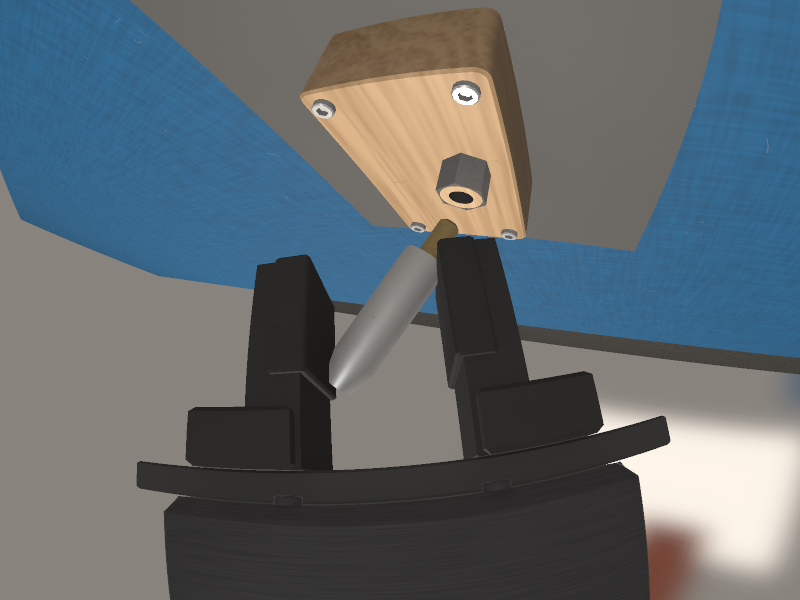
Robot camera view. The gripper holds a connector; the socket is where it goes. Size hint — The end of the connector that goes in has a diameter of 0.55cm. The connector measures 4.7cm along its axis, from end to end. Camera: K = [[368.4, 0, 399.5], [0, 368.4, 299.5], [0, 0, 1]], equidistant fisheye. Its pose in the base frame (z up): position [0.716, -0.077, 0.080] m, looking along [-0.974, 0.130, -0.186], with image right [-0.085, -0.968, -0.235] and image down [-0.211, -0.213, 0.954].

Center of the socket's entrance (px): [461, 197]
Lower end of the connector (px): [451, 223]
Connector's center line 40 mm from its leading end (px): [354, 360]
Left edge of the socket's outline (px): [448, 195]
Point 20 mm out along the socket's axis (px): [445, 272]
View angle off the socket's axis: 62 degrees
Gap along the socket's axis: 7.1 mm
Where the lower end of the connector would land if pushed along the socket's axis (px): [456, 199]
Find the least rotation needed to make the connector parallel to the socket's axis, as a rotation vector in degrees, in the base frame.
[21, 0, 0]
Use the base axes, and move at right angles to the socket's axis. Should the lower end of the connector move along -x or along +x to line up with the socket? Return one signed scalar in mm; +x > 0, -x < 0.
1.3
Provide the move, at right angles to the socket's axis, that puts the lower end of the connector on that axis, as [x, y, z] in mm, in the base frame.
[1.3, -1.2, 0.0]
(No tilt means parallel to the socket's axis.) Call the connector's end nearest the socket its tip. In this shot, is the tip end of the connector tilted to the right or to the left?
It's tilted to the right.
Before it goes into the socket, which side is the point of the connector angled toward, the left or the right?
It's angled toward the right.
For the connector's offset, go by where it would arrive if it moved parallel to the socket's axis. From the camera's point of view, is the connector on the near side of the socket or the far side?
The far side.
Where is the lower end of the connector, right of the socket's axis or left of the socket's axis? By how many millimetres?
Left, 1.1 mm
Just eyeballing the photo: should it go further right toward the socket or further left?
It should go further right.
